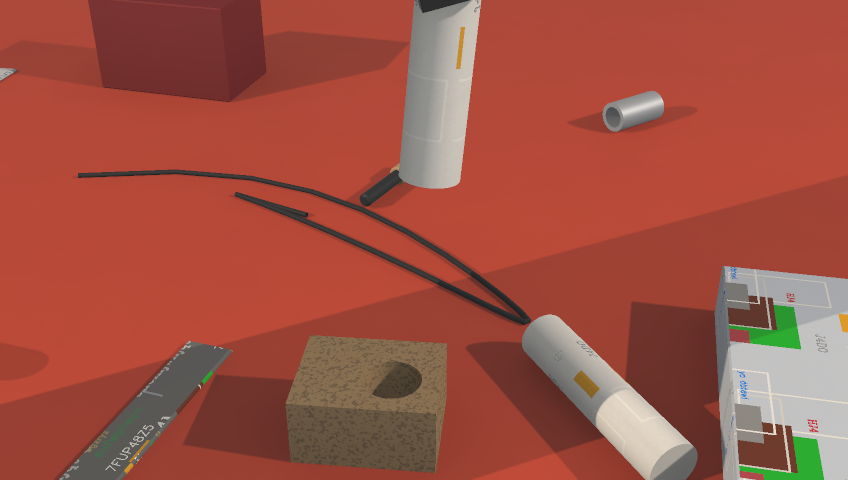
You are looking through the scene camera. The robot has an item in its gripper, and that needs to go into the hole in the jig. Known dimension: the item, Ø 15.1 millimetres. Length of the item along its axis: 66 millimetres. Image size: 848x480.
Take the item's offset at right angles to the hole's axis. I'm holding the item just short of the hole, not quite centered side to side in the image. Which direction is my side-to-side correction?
Leftward.
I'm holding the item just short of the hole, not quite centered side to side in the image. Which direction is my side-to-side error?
Rightward.
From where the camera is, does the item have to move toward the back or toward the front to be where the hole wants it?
front
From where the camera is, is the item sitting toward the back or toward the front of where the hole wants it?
back
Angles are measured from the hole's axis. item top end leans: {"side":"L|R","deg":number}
{"side":"R","deg":6}
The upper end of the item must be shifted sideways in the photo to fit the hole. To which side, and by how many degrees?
Left, 6°
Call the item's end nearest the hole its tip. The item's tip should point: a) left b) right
b
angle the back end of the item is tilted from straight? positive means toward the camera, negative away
-5°
